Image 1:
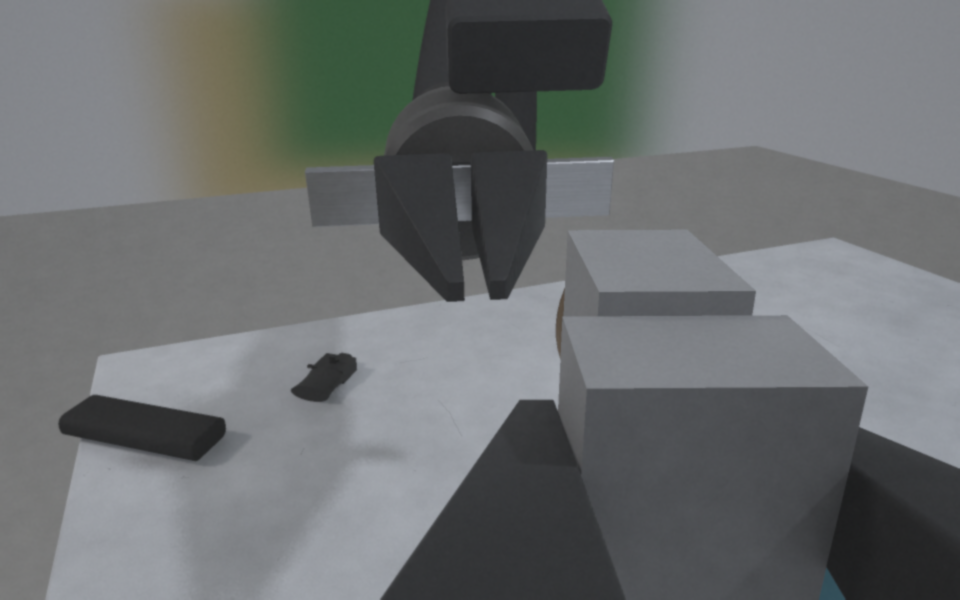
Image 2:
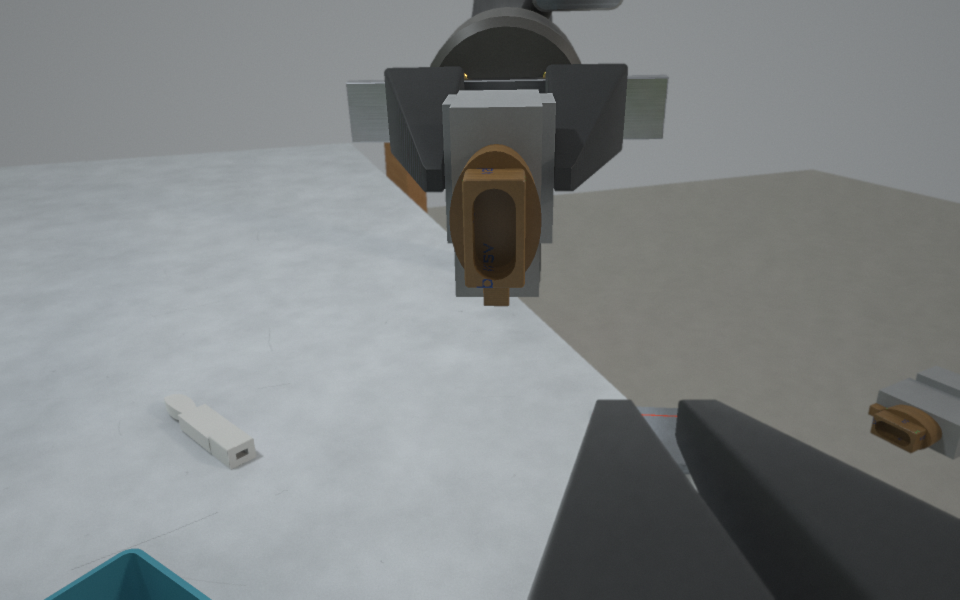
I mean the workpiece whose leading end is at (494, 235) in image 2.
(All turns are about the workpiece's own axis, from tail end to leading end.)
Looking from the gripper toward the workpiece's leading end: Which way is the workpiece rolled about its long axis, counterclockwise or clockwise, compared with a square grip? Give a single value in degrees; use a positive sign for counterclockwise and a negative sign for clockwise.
0
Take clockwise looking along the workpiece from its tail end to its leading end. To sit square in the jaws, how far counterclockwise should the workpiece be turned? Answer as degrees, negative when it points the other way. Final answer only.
0
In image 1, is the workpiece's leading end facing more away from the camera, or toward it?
away
